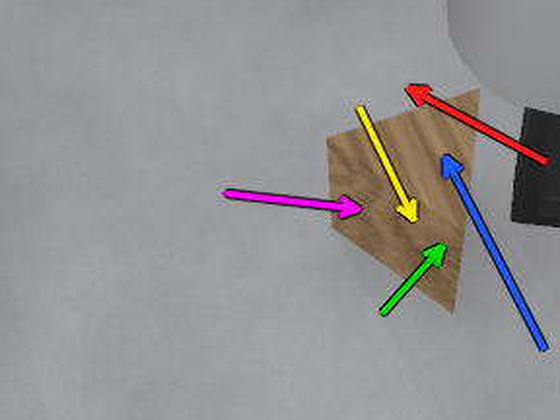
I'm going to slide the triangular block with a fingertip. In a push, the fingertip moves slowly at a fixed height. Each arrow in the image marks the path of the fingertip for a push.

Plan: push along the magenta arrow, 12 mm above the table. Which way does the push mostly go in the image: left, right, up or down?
right

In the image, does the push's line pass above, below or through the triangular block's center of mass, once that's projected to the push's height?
Through it

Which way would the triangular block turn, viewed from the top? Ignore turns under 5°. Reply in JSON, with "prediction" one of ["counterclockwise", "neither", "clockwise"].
{"prediction": "neither"}
